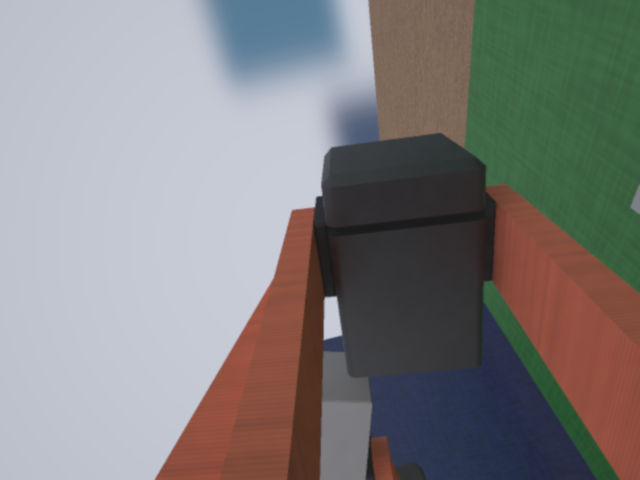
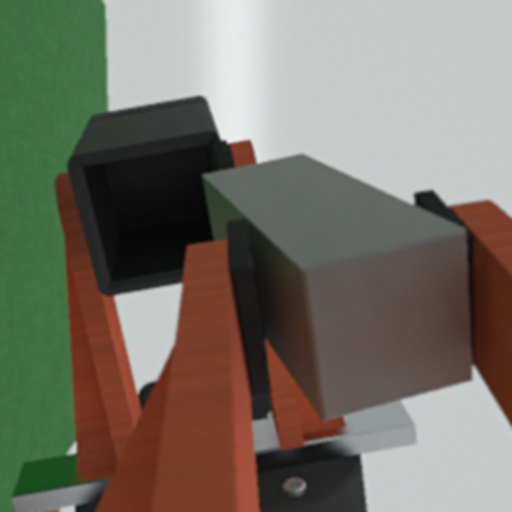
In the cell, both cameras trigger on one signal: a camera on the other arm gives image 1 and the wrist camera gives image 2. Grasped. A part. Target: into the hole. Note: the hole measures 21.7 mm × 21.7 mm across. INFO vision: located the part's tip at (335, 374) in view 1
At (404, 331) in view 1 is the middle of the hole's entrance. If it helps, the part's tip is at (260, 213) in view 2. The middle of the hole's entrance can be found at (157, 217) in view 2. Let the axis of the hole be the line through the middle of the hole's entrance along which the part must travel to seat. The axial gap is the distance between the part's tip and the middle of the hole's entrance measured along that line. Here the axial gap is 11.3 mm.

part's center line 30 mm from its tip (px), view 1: (332, 456)
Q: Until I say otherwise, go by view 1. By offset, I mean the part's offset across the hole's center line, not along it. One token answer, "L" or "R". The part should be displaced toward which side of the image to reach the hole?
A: R
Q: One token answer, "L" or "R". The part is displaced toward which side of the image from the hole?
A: L
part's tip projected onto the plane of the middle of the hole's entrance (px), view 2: (252, 194)
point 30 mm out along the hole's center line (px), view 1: (411, 429)
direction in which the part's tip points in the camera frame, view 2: [-0.20, -0.32, 0.93]
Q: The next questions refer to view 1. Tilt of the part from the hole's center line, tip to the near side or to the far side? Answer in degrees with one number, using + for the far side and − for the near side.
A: -3
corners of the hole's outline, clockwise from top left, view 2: (81, 168), (208, 145), (228, 262), (110, 284)
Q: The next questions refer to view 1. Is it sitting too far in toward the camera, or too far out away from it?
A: Too far out away from it
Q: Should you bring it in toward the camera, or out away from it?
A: In toward the camera
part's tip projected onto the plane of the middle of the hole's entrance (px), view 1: (329, 336)
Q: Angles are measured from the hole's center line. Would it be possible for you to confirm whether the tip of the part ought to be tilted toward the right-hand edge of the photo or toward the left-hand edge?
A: It ought to be tilted toward the left-hand edge.
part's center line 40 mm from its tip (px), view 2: (355, 295)
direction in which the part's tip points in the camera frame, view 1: [0.01, -0.89, -0.45]
